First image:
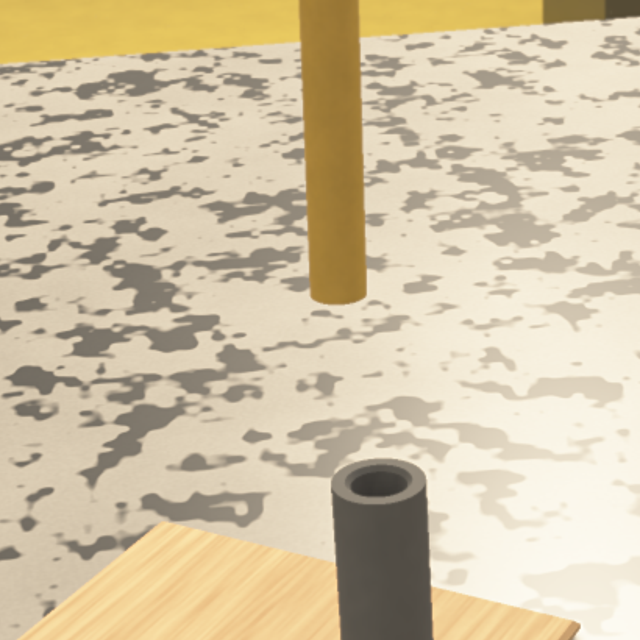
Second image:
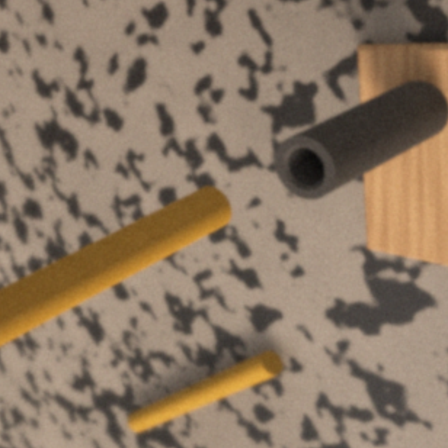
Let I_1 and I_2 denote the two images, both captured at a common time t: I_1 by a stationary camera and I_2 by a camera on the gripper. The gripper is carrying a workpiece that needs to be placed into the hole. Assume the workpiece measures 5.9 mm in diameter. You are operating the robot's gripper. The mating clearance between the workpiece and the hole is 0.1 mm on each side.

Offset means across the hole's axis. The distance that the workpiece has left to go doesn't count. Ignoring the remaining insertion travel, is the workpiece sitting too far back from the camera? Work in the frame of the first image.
No.

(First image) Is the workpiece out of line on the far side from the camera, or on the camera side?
On the camera side, 0.9 mm.

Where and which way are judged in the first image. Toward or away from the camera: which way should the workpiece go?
Away from the camera

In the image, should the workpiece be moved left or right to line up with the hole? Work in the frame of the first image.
Right

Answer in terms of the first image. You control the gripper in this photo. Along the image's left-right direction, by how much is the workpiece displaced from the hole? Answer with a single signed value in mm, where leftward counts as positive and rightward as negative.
+3.1 mm
